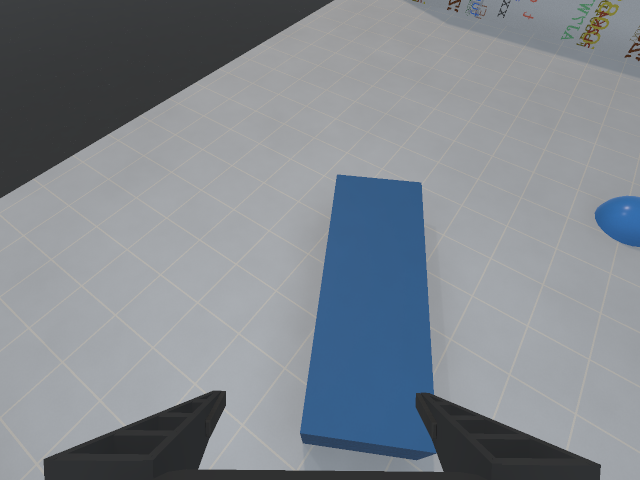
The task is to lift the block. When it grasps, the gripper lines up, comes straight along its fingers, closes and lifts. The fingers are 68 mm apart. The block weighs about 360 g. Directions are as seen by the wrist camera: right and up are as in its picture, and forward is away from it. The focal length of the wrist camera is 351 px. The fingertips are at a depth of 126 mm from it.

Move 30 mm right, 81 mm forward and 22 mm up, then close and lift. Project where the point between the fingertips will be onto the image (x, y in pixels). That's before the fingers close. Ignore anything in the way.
[371, 299]

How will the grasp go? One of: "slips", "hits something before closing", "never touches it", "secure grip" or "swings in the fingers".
secure grip

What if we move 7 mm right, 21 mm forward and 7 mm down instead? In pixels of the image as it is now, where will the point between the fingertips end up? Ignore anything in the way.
[337, 392]

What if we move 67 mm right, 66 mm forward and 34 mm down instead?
[443, 406]

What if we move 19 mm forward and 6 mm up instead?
[320, 363]

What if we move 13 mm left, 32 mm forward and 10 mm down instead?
[290, 389]
